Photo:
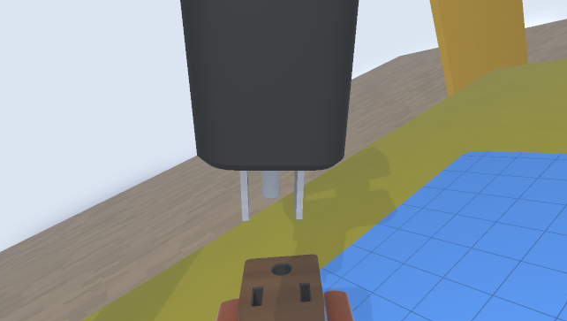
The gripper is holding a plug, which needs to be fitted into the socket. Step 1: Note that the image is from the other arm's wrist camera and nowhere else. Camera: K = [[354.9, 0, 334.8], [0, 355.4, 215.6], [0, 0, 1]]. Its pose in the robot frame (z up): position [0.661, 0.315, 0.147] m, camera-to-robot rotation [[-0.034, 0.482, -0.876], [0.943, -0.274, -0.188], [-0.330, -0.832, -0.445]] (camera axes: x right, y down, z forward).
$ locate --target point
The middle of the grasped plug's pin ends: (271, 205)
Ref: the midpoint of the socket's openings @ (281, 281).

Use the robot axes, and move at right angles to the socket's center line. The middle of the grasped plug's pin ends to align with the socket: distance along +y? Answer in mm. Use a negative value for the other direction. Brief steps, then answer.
Move right ≈ 0.8 mm, along [-0.23, 0.92, -0.32]
Move to the far side ≈ -4.5 mm, along [-0.97, -0.21, 0.08]
y: 0.8 × 0.92 + -4.5 × -0.21 = 1.7 mm
=> 1.7
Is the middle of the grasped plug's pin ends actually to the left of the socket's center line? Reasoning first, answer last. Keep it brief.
Tip at (271, 205), socket at (281, 281)
Gap along the axis ≈ 21.6 mm
Pushed straight in, it lands at (277, 272)
Its miss has a component of 2.7 px left
Scale that way ≈ 3.56 px/mm
Offset = 2.7 / 3.56 = 0.8 mm
=> Yes
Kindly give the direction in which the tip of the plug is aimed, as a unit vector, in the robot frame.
[0.01, -0.40, -0.91]
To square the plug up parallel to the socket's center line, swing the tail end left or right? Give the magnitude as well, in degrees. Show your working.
Tip at (271, 205)
30 mm back along its center line: (270, 84)
If it were straight, that would be at (259, 84)
The difference has a component of 11.1 px right
At about 4.6 px/mm, that's 11.1 / 4.6 = 2.4 mm
Its tail end leans asin(2.4 / 30) = 5° that way, so its tip points left
=> 5 degrees left
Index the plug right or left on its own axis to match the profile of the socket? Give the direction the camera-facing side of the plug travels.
Left
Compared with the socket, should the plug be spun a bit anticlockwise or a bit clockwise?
clockwise
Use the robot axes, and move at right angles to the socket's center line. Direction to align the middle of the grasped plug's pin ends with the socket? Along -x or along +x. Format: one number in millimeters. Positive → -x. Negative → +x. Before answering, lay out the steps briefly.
Move right ≈ 0.8 mm, along [-0.23, 0.92, -0.32]
Move to the far side ≈ -4.5 mm, along [-0.97, -0.21, 0.08]
x: 0.8 × -0.23 + -4.5 × -0.97 = 4.2 mm
=> -4.2
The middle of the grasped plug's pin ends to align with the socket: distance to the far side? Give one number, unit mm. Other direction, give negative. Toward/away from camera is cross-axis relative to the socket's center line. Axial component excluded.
-4.5
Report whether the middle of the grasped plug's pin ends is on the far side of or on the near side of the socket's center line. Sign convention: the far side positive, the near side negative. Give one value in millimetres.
4.5
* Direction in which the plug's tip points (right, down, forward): [-0.08, 0.88, 0.47]
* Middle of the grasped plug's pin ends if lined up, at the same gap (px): (275, 213)
